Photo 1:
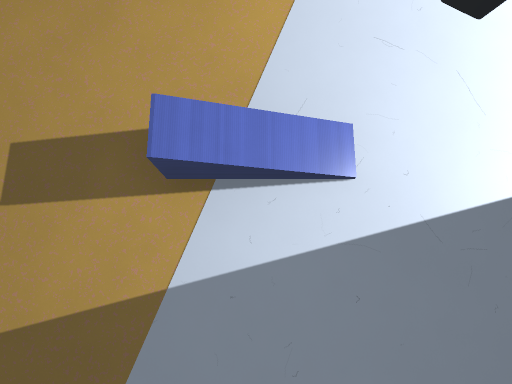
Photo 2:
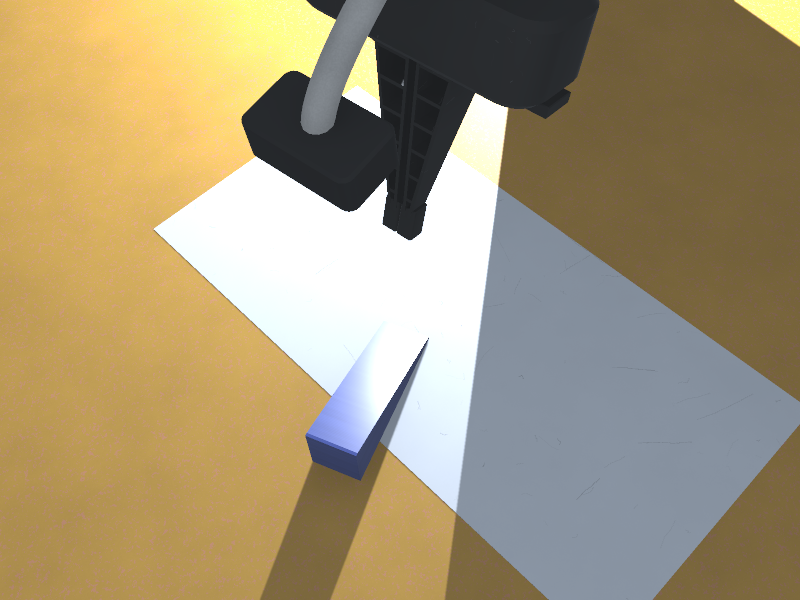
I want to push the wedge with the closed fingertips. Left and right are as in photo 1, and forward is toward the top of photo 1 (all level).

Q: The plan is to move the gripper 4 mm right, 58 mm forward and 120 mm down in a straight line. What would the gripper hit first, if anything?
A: Nothing
